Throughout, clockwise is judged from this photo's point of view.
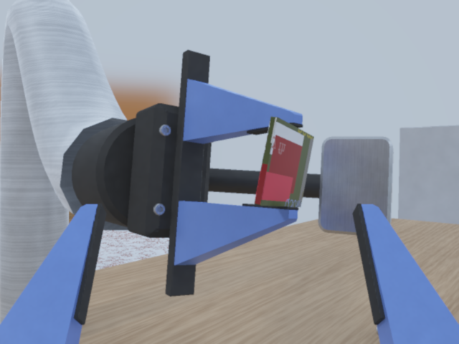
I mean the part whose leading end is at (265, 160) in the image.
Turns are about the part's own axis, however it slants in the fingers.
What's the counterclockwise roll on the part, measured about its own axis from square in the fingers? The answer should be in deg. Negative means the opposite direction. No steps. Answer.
-8.2

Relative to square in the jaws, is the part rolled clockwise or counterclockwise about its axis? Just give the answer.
clockwise
